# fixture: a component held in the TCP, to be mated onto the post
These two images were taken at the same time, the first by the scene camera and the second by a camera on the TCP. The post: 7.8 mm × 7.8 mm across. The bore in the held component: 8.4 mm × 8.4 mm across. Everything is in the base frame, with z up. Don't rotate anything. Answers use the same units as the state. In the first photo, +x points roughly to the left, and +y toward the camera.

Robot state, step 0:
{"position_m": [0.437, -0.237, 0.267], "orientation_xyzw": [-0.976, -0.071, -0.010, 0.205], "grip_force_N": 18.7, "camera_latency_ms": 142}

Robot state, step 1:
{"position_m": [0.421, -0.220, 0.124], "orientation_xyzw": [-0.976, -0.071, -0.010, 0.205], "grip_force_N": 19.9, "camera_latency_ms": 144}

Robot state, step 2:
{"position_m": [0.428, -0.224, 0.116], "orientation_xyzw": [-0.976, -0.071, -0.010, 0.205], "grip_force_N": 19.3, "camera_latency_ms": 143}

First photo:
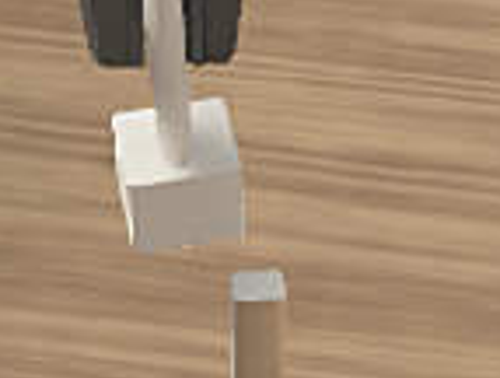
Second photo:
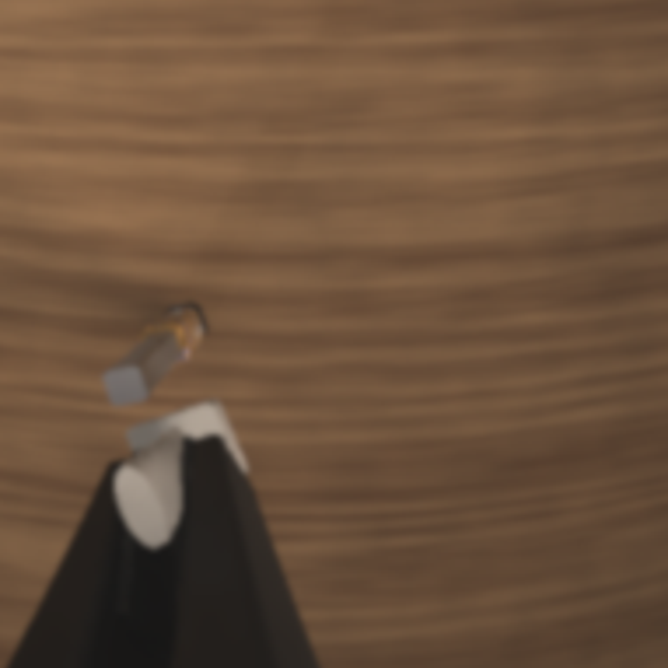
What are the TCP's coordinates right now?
[0.428, -0.224, 0.116]
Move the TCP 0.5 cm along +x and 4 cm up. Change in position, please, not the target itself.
[0.005, 0.000, 0.040]
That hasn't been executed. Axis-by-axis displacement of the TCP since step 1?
[0.007, -0.004, -0.008]
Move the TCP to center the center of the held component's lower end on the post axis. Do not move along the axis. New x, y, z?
[0.417, -0.209, 0.116]
